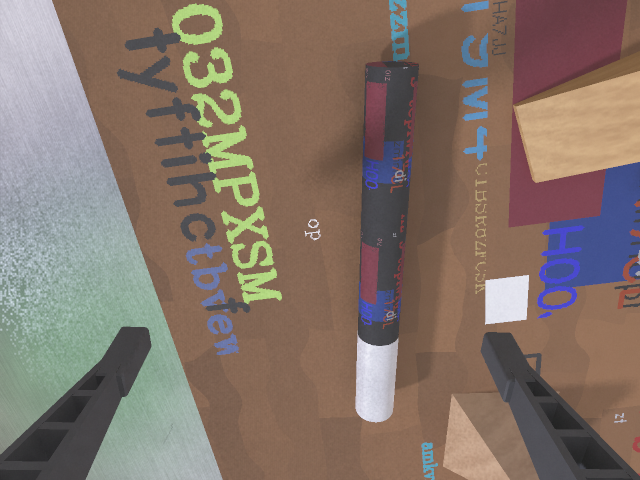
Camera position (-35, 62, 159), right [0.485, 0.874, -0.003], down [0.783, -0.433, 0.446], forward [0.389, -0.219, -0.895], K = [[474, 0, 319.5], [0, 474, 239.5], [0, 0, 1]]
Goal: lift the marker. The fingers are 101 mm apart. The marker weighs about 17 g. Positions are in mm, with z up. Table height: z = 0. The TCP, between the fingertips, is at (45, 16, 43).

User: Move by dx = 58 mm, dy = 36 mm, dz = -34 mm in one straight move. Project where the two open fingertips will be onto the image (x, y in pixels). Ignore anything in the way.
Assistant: (340, 350) and (592, 354)

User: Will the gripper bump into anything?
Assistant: No.

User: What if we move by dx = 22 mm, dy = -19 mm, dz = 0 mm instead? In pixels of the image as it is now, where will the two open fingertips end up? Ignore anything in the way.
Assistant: (146, 405) and (450, 409)

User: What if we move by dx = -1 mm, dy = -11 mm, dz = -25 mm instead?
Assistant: (146, 304) and (429, 308)

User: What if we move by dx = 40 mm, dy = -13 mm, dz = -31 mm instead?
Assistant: (211, 371) and (462, 374)

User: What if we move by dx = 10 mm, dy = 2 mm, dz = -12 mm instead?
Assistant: (186, 333) and (488, 337)

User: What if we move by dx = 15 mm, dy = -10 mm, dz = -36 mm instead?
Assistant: (183, 315) and (442, 319)
